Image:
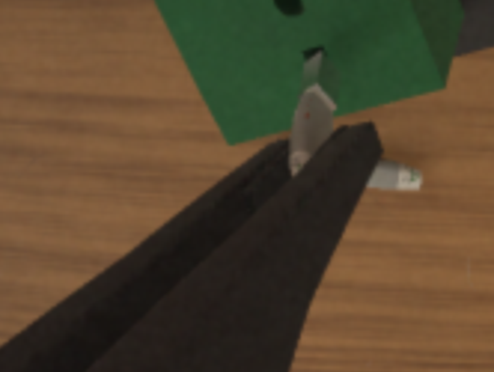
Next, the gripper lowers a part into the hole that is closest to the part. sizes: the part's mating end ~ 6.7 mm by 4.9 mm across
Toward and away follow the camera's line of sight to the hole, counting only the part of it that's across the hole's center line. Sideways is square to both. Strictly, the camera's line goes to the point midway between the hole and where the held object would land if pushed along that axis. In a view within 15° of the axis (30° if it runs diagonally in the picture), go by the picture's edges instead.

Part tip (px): [323, 67]
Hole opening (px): [318, 62]
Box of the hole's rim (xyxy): [301, 45, 335, 78]
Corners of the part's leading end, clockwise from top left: [304, 62], [322, 49], [341, 72], [324, 85]
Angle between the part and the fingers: 20°
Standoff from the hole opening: 2.9 mm
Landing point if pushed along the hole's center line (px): [326, 60]
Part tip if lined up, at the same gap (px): [315, 69]
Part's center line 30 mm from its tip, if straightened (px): [287, 156]

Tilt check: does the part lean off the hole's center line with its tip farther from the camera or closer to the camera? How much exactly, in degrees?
Farther, 7°

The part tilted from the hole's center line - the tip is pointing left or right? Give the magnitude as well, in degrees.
Left, 7°

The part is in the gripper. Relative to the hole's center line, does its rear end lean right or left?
Right

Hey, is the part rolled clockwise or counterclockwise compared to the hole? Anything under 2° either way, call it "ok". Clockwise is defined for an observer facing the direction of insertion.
Counterclockwise
